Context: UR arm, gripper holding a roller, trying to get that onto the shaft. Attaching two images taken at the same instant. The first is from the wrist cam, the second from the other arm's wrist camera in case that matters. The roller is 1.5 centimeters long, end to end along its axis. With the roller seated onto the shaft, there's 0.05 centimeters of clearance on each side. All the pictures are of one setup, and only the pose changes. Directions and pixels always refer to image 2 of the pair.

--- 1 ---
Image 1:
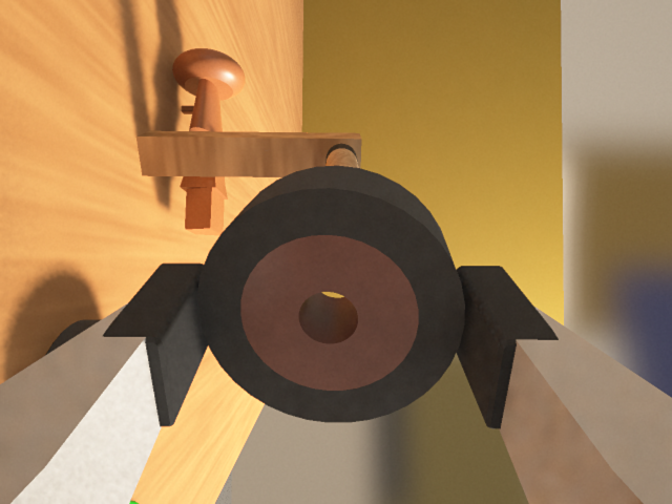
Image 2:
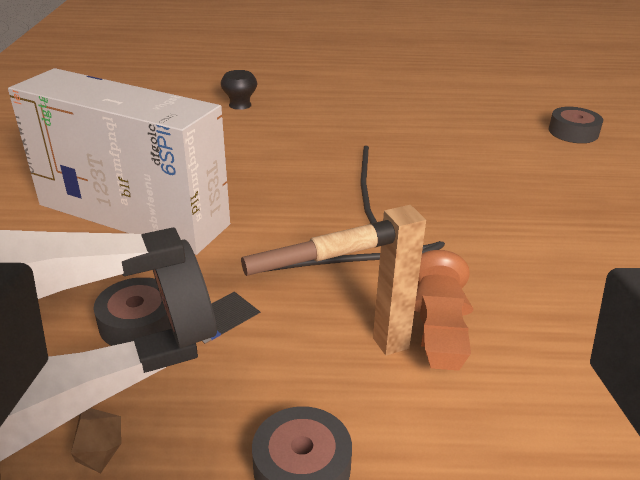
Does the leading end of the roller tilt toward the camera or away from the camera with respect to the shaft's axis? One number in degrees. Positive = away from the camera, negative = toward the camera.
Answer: -3.0
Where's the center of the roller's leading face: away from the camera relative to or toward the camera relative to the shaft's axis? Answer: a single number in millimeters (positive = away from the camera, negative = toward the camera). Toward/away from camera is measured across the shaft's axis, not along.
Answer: -1.7
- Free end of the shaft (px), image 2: (244, 266)
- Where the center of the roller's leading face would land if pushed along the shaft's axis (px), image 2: (247, 275)
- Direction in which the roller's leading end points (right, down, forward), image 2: [0.91, -0.29, 0.29]

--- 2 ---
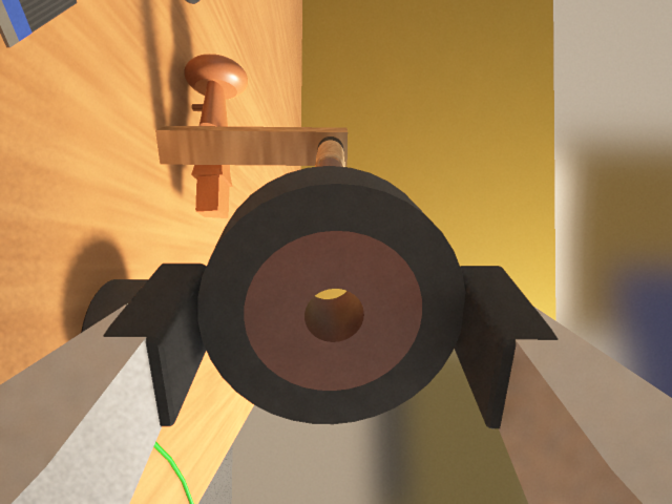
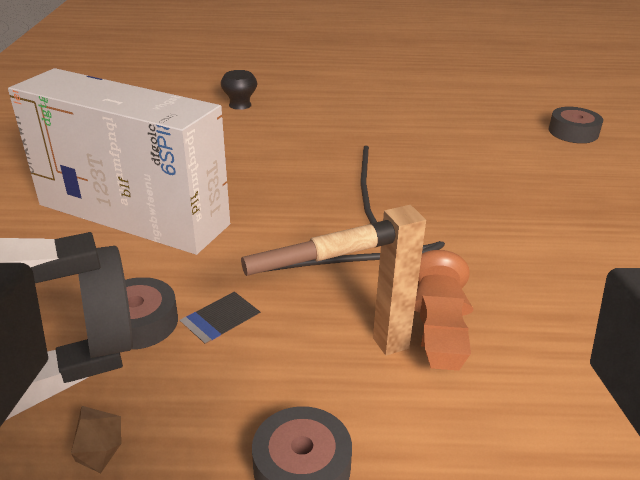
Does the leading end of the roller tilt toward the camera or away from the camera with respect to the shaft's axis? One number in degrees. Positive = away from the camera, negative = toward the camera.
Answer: +0.6
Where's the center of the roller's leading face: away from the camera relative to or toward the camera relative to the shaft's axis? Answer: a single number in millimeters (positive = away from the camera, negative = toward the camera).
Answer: -1.7
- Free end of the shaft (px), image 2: (244, 266)
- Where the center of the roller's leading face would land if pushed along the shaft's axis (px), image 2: (245, 268)
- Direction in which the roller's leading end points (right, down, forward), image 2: [0.93, -0.14, 0.35]

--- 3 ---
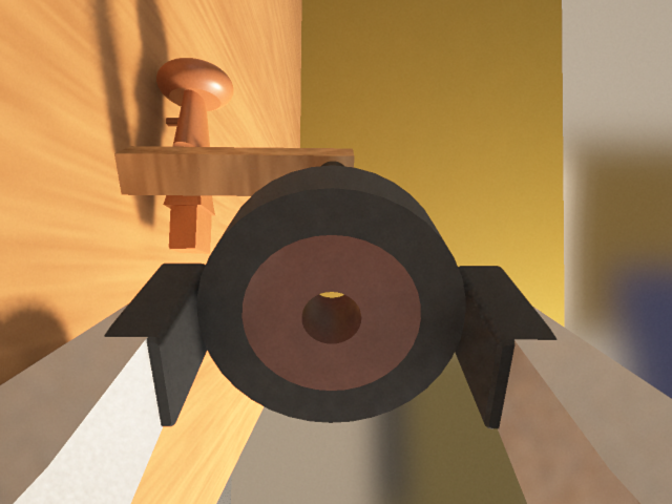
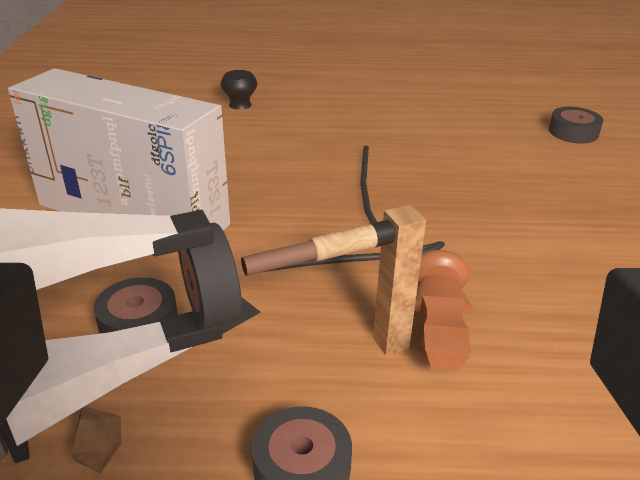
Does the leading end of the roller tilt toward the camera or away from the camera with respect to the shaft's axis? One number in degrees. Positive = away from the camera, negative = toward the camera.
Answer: 0.0
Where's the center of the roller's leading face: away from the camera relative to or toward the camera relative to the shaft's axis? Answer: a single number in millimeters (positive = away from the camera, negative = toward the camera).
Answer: 0.0
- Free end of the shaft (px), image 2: (244, 266)
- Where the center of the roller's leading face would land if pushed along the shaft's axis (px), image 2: (244, 266)
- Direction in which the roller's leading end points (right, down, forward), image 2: [0.91, -0.22, 0.34]

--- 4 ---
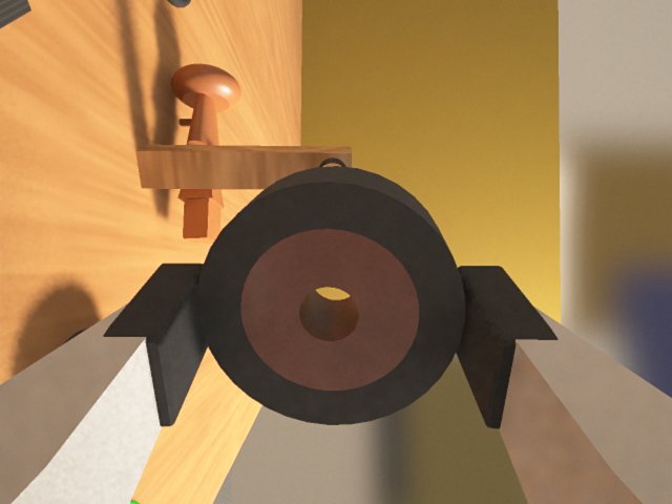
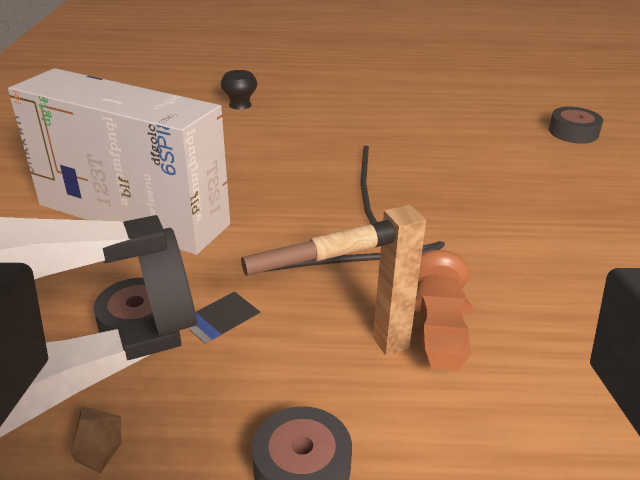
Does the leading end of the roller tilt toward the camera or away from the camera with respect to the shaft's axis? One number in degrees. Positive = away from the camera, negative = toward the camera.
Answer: -5.5
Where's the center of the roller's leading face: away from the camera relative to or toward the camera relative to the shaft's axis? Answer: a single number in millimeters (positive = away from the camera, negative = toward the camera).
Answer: +1.0
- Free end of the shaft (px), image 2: (244, 266)
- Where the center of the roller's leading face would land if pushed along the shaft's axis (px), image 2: (242, 262)
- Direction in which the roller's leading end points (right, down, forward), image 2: [0.94, -0.24, 0.25]

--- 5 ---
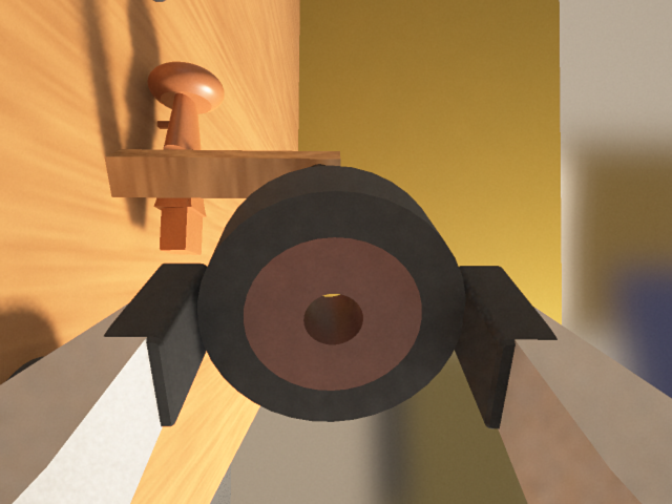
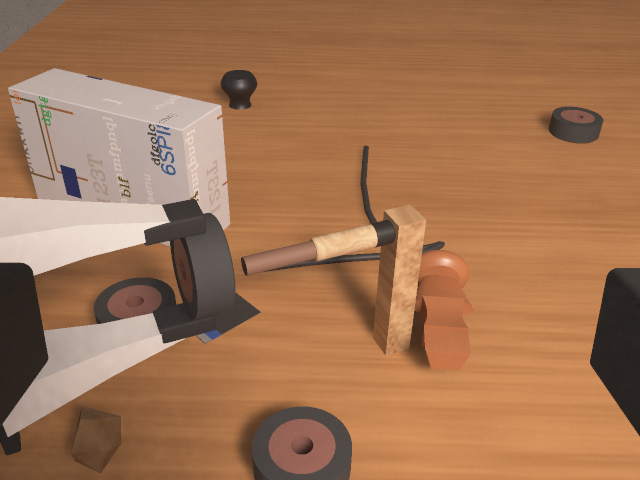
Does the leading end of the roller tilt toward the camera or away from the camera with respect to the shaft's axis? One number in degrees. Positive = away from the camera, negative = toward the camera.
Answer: +2.9
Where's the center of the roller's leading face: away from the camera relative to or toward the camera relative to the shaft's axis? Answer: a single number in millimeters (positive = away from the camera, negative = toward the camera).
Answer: -1.1
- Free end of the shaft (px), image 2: (244, 266)
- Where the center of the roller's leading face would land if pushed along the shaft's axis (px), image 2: (242, 256)
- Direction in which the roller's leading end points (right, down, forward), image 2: [0.90, -0.19, 0.39]
